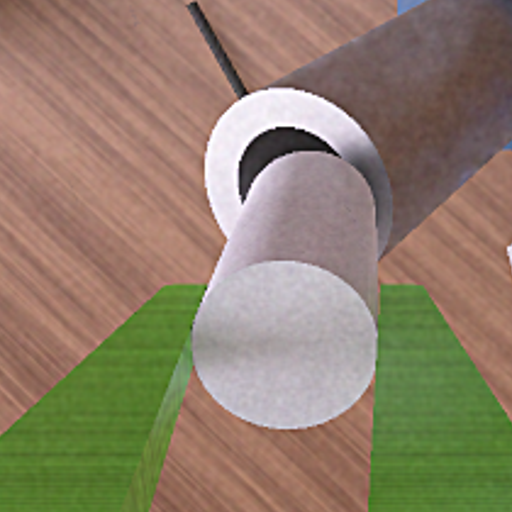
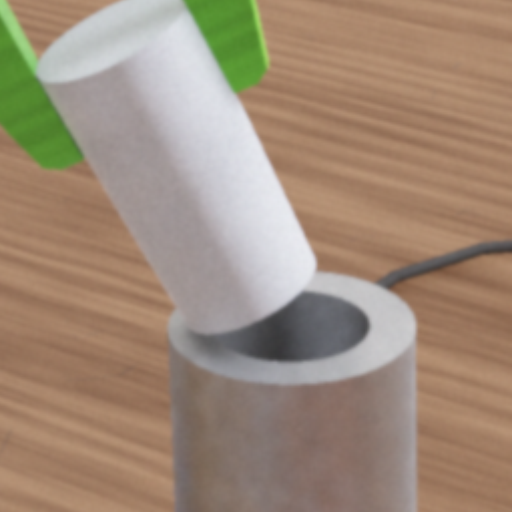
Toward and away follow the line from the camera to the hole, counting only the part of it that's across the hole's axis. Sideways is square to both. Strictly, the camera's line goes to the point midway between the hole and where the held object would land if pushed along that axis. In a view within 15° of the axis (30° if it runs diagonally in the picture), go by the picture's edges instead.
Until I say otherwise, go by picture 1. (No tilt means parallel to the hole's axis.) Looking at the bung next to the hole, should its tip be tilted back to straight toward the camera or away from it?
Its tip should be tilted back toward the camera.

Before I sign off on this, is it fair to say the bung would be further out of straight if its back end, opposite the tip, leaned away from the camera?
No

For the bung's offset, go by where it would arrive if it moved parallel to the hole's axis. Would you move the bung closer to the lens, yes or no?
No

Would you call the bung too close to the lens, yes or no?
Yes

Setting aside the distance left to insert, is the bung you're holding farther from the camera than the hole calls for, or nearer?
Nearer

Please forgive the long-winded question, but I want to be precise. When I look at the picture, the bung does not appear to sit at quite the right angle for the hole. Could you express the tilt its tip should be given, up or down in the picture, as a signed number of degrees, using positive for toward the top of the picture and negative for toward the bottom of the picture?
-15.0°

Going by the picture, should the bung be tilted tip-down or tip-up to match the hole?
tip-down

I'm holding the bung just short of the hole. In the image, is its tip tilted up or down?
Up

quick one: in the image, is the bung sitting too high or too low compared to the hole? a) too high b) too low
b

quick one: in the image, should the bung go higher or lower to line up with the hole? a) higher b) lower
a
